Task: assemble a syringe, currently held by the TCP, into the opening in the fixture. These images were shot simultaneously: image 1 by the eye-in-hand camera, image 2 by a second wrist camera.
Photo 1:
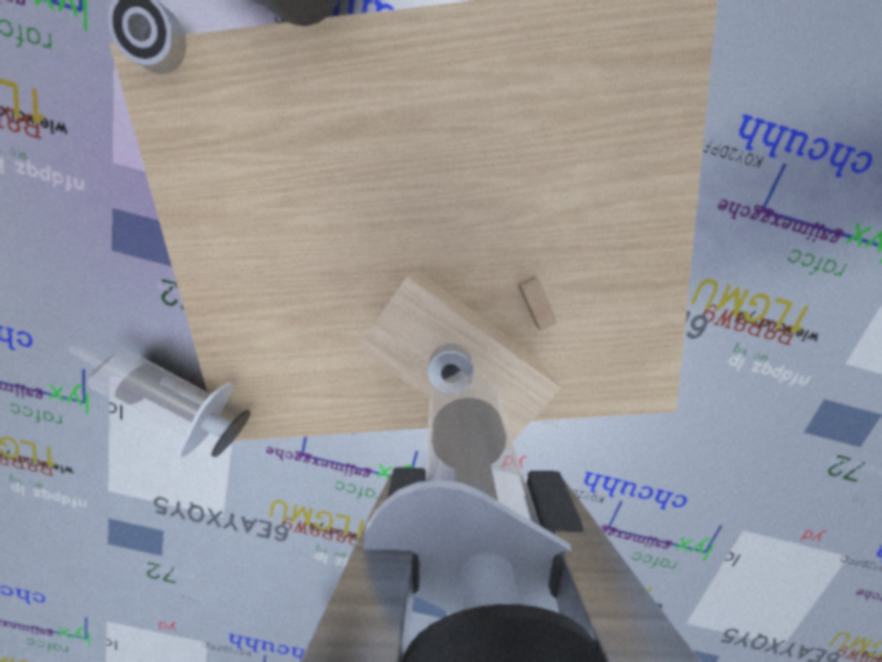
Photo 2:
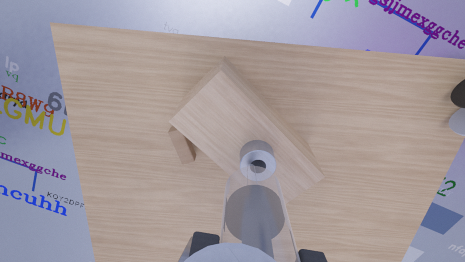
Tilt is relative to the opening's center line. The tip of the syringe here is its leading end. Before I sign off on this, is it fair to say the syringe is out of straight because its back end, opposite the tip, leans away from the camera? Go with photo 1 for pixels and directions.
Yes

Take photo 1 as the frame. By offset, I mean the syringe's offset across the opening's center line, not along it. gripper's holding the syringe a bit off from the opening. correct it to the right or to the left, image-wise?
to the left

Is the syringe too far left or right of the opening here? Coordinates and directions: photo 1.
right
